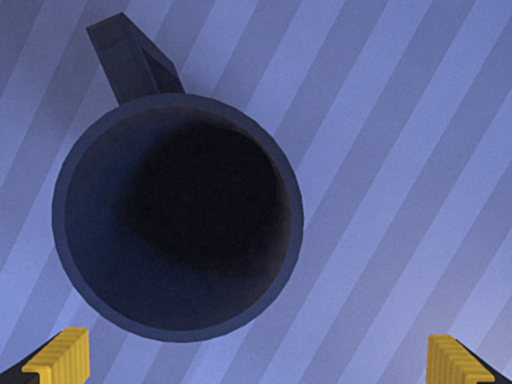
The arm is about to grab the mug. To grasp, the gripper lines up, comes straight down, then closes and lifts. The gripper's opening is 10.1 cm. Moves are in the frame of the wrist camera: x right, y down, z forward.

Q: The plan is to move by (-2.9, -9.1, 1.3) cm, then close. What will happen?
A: It's held firmly, and lifts cleanly.

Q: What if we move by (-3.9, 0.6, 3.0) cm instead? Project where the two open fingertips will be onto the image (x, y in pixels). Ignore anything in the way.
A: (20, 336) and (287, 341)

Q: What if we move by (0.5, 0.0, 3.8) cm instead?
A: (142, 312) and (395, 317)

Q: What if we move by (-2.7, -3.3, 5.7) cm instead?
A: (84, 225) and (309, 229)

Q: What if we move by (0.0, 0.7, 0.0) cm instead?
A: (89, 375) and (426, 382)
